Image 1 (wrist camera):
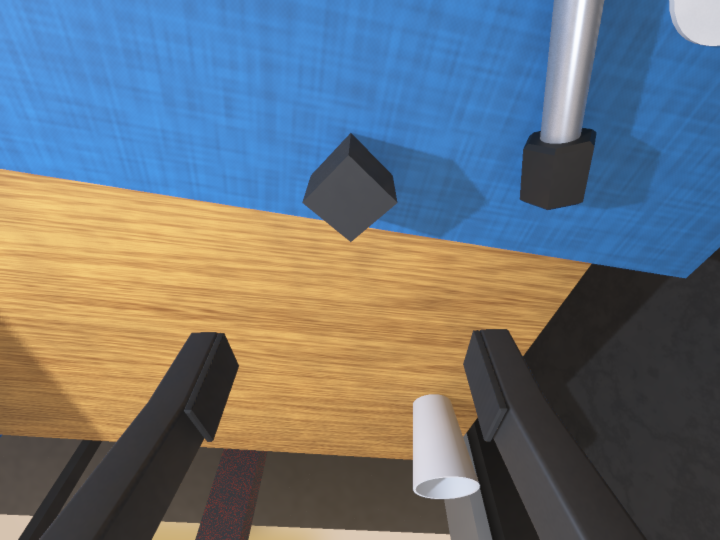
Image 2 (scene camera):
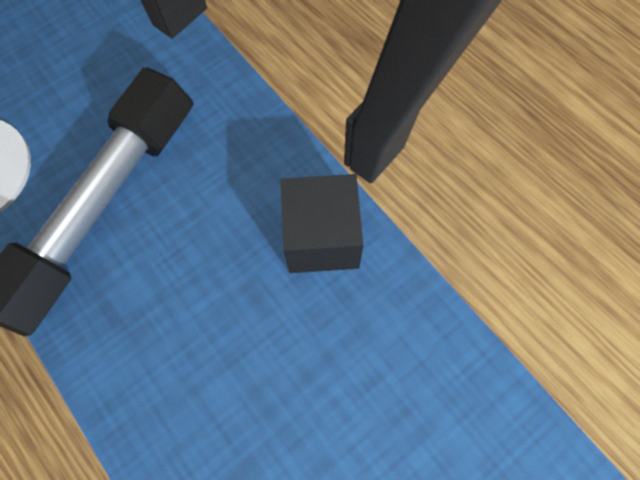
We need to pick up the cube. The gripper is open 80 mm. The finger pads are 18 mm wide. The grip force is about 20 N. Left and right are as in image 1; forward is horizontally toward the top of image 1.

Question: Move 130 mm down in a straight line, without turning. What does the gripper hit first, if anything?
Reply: Nothing
